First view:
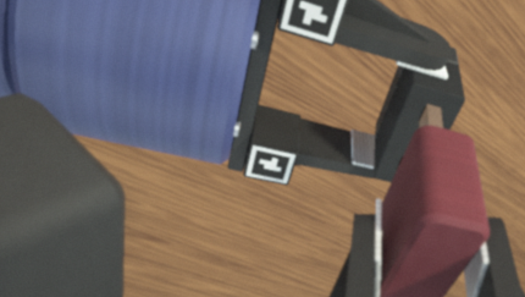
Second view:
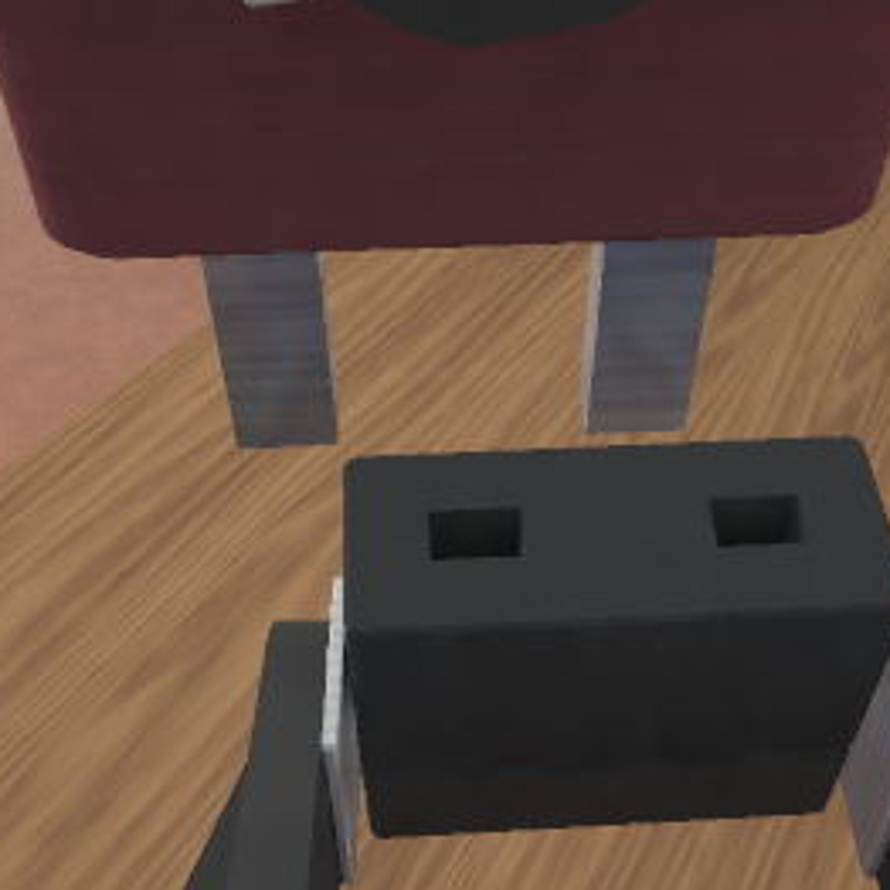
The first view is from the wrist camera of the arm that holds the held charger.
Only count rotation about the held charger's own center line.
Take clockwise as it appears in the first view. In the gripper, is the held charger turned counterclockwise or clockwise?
Clockwise
